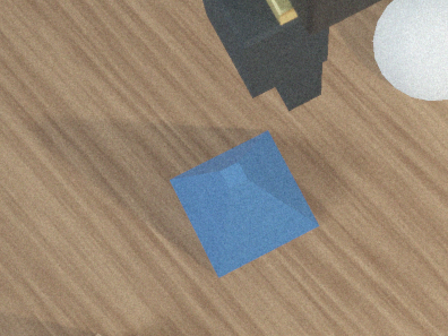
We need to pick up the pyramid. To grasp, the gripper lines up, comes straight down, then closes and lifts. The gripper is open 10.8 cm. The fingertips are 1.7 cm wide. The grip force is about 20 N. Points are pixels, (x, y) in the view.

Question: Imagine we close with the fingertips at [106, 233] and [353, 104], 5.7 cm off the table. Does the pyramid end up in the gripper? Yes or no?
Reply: No
